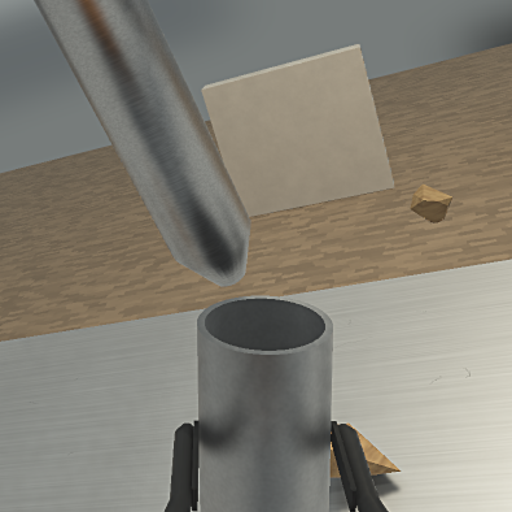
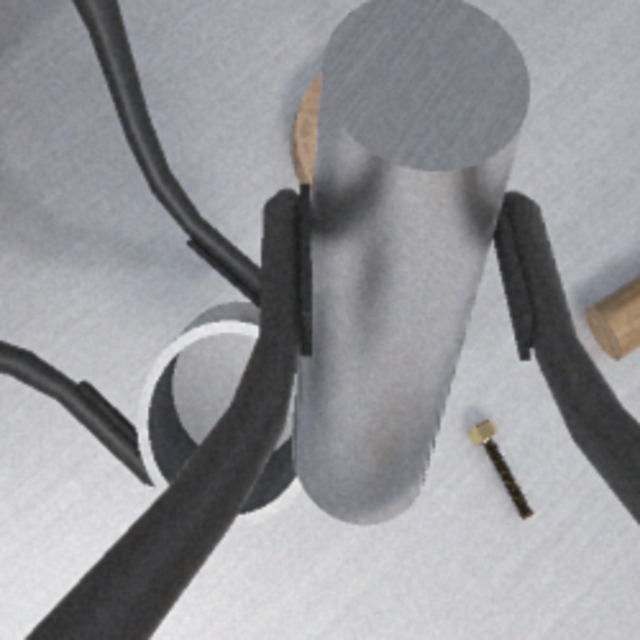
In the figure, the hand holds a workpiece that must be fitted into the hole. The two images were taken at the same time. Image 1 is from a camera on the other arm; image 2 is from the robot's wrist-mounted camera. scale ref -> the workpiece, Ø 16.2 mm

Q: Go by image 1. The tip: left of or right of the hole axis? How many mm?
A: Left, 6 mm
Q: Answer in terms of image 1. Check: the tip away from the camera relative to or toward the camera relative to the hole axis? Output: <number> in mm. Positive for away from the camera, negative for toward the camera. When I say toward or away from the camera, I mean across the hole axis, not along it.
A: 15
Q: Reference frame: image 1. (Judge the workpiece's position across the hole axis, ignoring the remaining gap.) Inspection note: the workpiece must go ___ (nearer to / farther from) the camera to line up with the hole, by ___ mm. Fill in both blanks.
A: Nearer to, 15 mm
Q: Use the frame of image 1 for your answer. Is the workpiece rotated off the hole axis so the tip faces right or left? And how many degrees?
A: Right, 21 degrees
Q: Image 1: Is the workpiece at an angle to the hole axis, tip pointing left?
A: No
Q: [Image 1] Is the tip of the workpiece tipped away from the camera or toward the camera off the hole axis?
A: Away
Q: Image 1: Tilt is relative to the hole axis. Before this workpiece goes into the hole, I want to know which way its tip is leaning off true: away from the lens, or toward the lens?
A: Away from the lens
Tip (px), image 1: (230, 274)
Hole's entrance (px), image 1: (264, 322)
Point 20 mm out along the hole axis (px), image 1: (264, 210)
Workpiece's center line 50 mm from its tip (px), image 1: (116, 48)
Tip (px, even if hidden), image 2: (354, 478)
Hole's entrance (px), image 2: (229, 422)
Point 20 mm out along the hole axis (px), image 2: (221, 447)
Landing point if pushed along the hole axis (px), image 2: (354, 474)
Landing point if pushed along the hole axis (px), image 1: (230, 287)
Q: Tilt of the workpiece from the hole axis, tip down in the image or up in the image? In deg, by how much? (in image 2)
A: Down, 27 degrees
